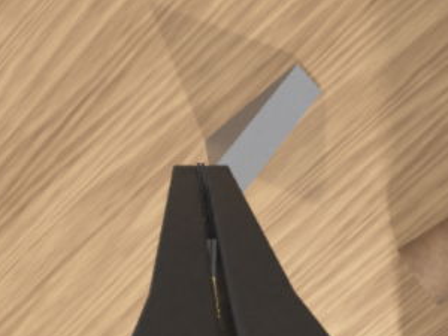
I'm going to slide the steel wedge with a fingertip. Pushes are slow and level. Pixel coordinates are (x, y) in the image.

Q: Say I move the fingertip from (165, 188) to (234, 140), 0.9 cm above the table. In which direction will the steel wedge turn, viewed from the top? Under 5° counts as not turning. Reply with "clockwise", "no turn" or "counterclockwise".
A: no turn
